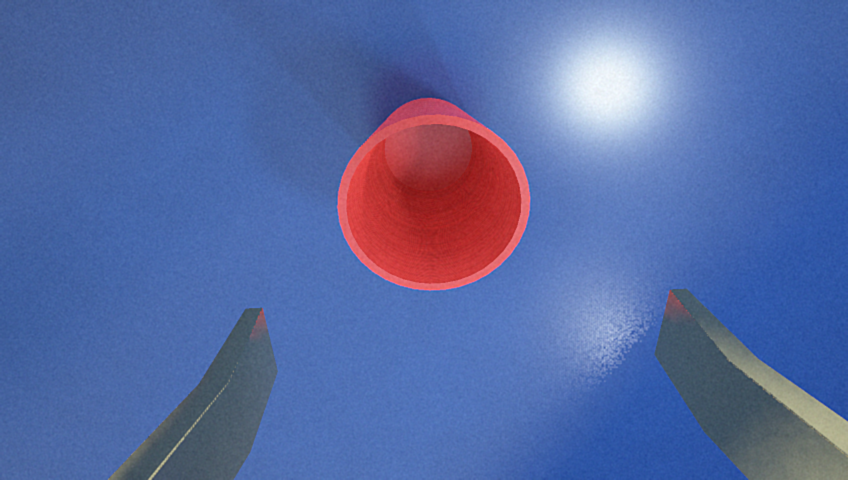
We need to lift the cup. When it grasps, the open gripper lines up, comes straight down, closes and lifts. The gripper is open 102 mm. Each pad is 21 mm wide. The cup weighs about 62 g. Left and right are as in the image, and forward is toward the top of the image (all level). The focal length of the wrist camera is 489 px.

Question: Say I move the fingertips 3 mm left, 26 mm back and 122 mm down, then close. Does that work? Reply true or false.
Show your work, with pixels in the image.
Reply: Open fingertips: (334, 222) and (535, 213)
Their height above the table: 44 mm
Way in: clear.
The fingers overlap it by 39 mm from their tips.
Width at the pads: 69 mm
Once gripped, the pads press on it about 20° from head-on.
Weight: about 62 g
Center of mass: (430, 172), 24 mm horizontally from the middle of where it's gripped
The pads can hold that.
Answer: true
